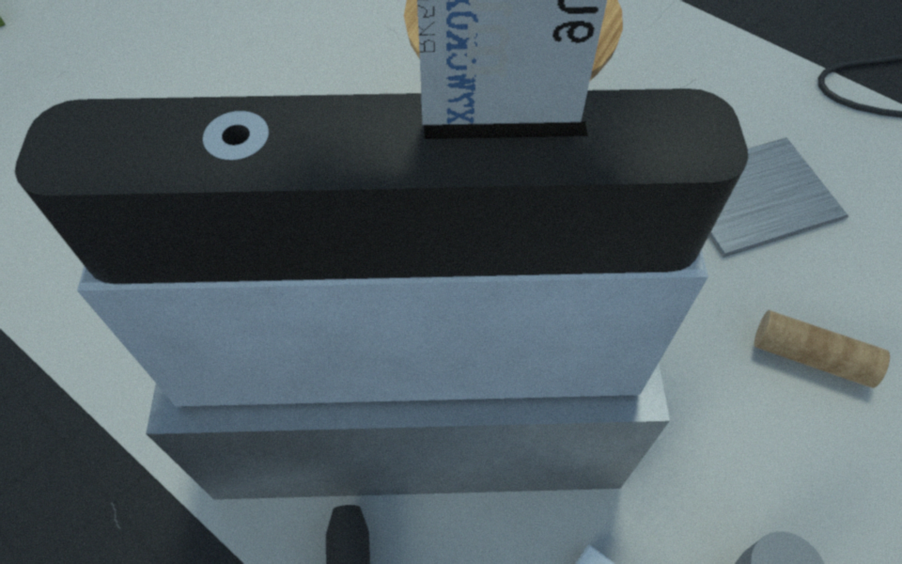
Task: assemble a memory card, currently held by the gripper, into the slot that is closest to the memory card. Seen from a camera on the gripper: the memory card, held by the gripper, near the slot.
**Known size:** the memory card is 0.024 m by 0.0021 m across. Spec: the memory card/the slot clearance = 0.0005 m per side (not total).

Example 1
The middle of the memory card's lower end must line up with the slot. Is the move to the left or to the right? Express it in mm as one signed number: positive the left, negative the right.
-0.8
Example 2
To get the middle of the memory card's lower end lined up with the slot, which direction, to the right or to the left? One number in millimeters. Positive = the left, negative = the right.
-0.8
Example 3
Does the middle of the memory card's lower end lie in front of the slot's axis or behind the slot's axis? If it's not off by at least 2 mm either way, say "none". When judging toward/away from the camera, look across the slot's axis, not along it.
none
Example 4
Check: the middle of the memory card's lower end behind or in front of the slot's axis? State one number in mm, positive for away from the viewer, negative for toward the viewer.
0.8
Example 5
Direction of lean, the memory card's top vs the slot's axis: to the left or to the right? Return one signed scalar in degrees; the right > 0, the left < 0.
0.0
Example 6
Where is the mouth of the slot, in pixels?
[505, 130]
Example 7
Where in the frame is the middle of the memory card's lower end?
[501, 119]
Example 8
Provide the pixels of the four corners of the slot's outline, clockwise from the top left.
[423, 124], [585, 121], [588, 136], [424, 139]
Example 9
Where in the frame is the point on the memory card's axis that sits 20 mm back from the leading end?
[510, 8]
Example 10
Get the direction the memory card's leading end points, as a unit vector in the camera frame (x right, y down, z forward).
[0.00, 0.52, 0.85]
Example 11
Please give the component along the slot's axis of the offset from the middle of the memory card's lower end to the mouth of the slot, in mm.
1.5 mm
